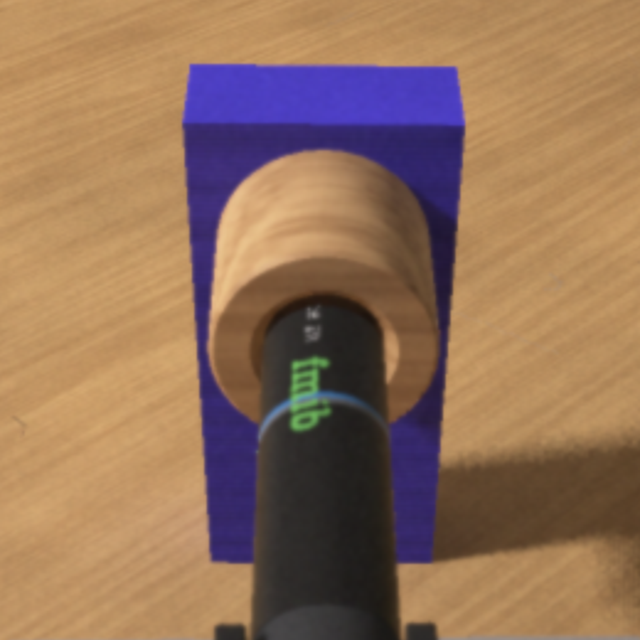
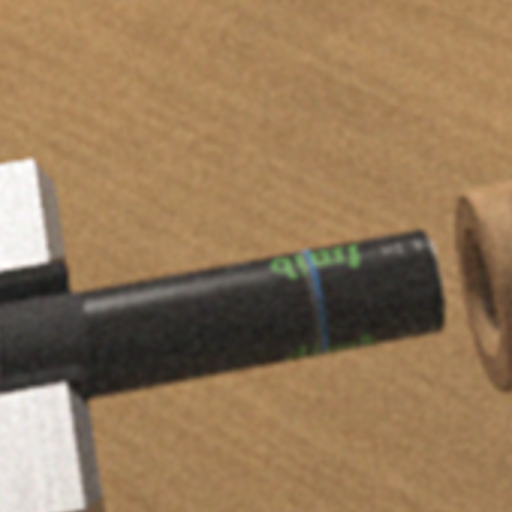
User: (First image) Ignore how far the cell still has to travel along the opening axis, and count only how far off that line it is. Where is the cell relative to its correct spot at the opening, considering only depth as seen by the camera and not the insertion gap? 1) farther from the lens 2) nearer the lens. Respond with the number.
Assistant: 2

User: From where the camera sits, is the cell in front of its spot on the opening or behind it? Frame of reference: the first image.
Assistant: in front
